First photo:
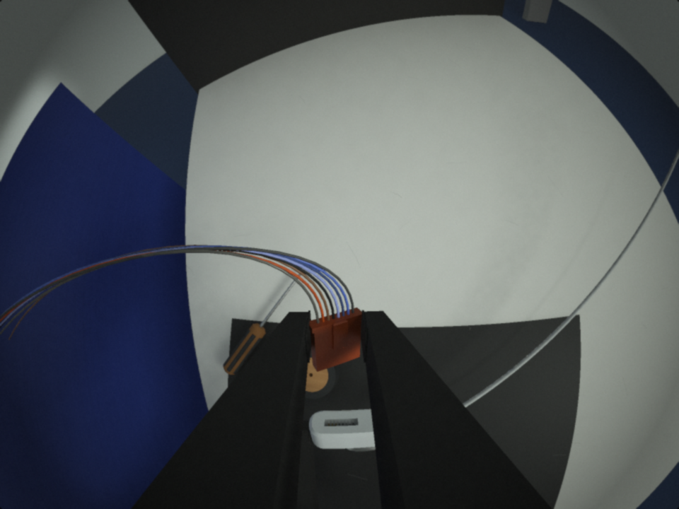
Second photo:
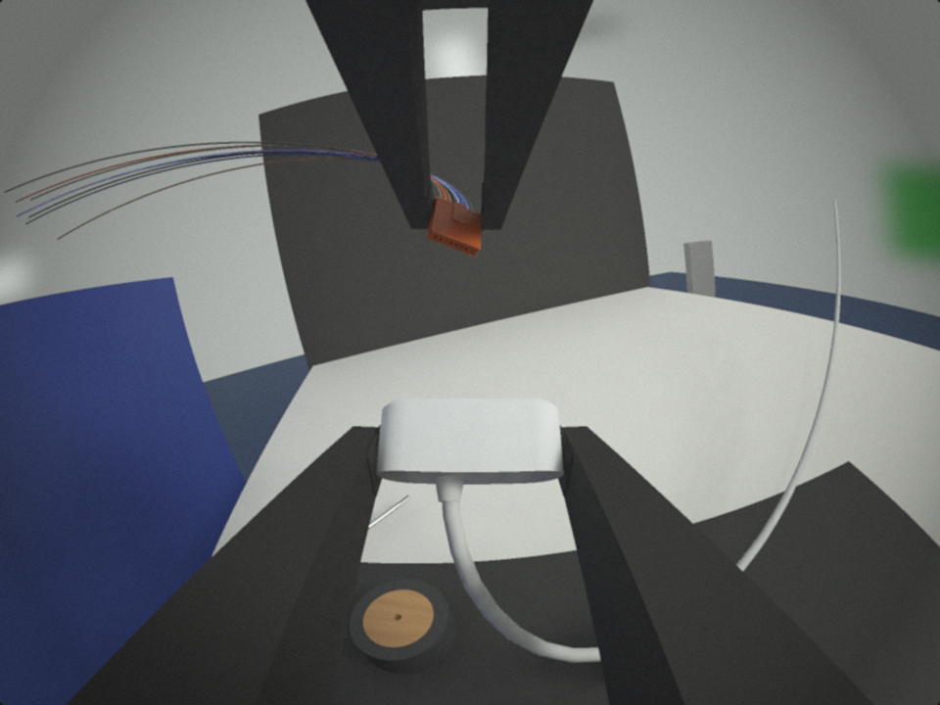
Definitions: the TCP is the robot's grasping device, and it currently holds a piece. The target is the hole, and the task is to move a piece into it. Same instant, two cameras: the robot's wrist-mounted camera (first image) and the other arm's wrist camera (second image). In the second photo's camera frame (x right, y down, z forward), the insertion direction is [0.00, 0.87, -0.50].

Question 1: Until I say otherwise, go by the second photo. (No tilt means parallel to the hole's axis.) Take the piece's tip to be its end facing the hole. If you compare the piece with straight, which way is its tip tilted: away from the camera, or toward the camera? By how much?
Toward the camera, 4 degrees
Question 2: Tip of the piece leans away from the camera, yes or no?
No
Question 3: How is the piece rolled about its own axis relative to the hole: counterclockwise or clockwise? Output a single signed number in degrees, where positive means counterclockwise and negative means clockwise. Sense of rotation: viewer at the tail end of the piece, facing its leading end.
+27
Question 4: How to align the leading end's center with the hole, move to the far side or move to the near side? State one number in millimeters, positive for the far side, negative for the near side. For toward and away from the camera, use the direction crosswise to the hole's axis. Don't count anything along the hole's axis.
+3.5
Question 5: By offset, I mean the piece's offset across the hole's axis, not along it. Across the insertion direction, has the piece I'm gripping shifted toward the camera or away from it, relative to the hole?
It has shifted toward the camera.
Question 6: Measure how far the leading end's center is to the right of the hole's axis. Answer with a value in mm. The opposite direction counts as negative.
-0.7
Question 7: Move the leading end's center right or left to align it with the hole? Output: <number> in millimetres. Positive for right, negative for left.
+0.7
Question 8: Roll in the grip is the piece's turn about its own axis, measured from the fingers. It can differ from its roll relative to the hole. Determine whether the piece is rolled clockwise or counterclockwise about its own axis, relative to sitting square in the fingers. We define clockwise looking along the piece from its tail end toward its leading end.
Counterclockwise
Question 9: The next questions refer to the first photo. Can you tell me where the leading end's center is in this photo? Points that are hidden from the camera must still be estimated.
(336, 361)
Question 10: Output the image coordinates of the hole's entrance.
(341, 422)
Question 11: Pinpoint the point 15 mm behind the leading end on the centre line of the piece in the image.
(336, 332)
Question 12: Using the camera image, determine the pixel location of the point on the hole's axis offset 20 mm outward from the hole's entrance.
(340, 405)
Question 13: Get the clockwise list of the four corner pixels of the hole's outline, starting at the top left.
(324, 419), (357, 418), (358, 425), (323, 426)
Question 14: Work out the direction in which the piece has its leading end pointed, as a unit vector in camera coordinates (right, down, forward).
[0.00, 0.93, 0.36]
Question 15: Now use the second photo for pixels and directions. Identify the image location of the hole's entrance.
(450, 409)
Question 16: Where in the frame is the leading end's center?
(453, 244)
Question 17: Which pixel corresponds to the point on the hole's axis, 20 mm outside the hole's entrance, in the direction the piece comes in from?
(452, 345)
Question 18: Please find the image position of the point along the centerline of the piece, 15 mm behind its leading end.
(456, 219)
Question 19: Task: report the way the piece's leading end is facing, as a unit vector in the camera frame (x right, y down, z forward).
[-0.03, 0.83, -0.56]
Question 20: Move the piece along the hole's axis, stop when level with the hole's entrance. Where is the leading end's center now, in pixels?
(448, 404)
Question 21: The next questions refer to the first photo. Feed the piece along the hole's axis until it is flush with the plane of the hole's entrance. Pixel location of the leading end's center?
(340, 427)
